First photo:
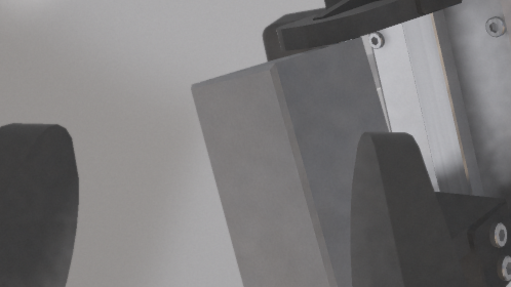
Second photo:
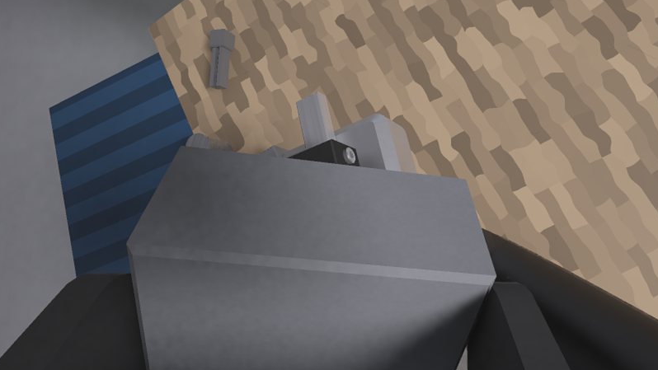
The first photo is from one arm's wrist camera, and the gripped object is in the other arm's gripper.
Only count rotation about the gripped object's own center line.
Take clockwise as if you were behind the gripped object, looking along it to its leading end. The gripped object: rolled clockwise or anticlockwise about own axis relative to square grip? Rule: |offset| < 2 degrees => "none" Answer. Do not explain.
Clockwise
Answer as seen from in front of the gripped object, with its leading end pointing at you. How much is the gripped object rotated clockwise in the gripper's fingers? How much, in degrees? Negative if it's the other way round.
-6.2
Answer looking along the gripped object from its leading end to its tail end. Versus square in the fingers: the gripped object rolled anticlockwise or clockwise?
Anticlockwise
